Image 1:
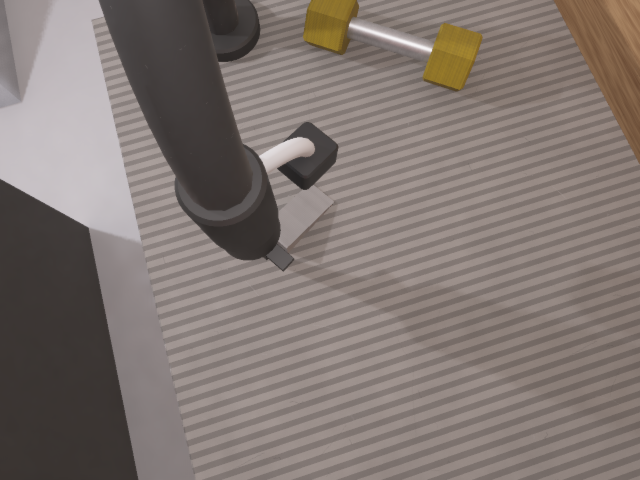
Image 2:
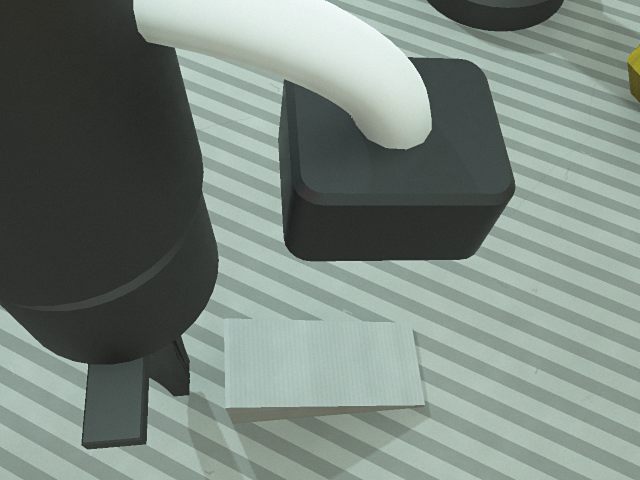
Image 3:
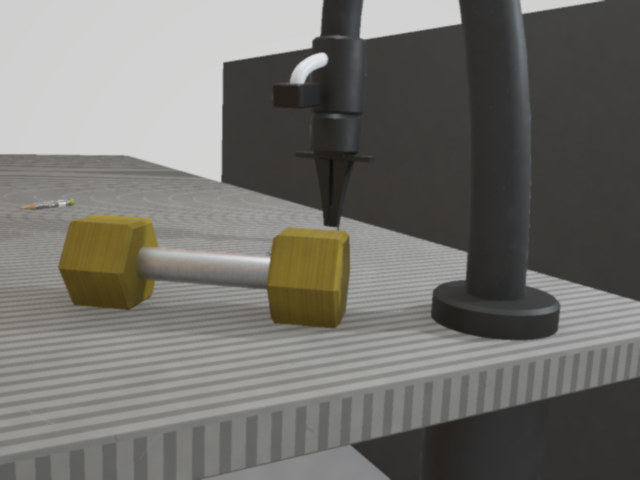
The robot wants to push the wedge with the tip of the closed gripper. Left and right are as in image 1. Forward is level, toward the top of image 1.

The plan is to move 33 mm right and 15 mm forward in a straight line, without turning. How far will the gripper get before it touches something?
About 17 mm
